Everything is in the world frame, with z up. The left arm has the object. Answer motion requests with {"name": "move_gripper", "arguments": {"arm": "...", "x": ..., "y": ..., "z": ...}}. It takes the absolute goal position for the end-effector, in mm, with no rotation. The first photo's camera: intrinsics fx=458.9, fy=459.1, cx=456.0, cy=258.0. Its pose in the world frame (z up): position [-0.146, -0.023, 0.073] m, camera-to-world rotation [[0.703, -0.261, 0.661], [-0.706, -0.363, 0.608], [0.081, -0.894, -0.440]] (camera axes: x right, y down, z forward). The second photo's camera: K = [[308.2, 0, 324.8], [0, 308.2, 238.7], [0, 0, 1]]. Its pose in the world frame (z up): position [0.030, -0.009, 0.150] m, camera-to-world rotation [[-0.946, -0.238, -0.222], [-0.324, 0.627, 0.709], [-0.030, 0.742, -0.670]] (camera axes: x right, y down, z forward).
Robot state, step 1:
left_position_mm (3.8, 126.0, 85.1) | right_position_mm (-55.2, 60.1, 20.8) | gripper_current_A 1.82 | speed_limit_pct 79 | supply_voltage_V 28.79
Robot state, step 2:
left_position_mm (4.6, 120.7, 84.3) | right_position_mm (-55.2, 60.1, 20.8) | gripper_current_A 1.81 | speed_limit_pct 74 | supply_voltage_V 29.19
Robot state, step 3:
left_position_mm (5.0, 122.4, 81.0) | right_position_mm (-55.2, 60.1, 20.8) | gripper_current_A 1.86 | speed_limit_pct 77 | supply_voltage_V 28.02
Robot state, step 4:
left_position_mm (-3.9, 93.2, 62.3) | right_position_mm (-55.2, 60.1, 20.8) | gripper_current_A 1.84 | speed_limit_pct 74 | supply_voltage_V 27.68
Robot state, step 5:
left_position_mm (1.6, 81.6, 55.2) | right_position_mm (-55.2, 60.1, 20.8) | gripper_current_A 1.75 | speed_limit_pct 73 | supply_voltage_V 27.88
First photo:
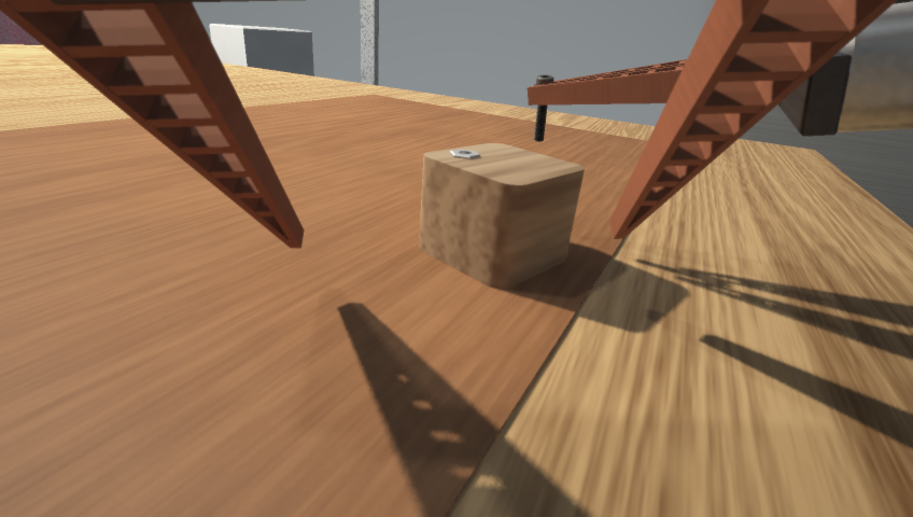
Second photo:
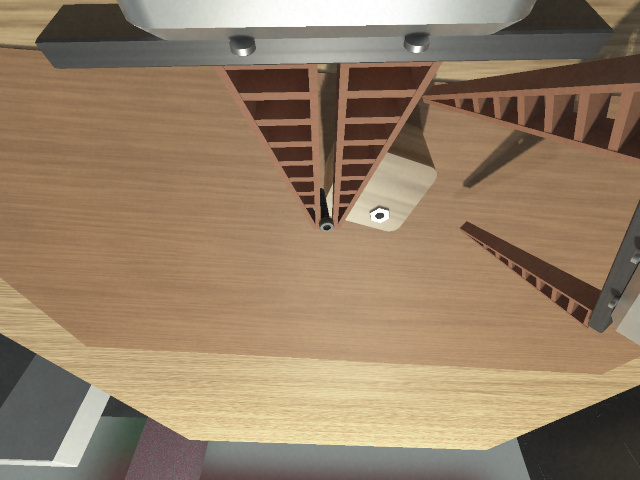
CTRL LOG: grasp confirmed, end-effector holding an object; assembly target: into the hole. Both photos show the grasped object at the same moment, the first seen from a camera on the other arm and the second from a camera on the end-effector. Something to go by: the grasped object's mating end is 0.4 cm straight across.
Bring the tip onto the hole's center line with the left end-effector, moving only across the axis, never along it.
{"name": "move_gripper", "arguments": {"arm": "left", "x": -32.2, "y": 88.2, "z": 55.2}}
